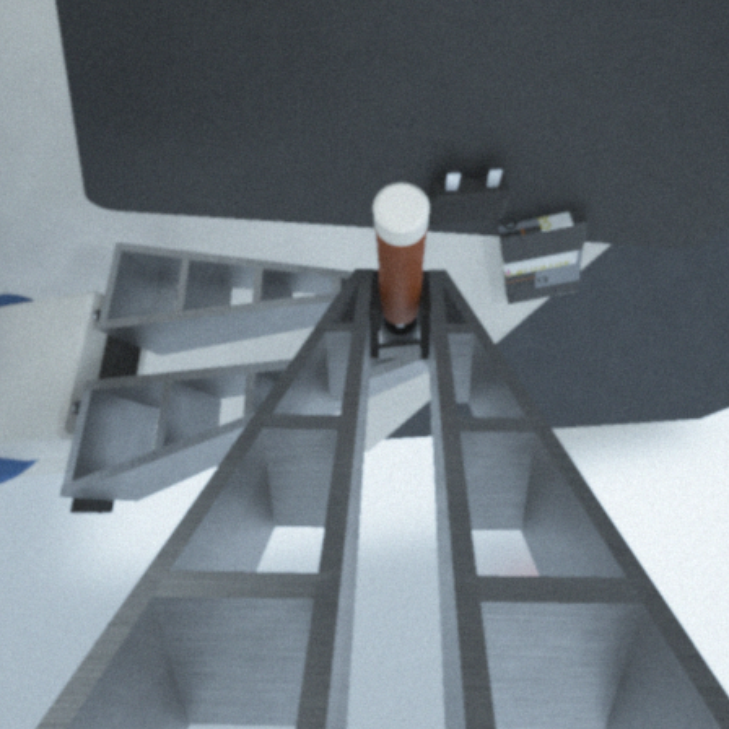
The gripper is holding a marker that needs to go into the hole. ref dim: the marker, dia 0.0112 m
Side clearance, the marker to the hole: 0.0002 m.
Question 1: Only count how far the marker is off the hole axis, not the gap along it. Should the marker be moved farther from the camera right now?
Yes

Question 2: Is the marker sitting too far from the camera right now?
No

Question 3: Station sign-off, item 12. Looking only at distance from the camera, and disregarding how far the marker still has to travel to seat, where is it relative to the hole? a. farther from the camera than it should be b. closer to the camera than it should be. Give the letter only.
b
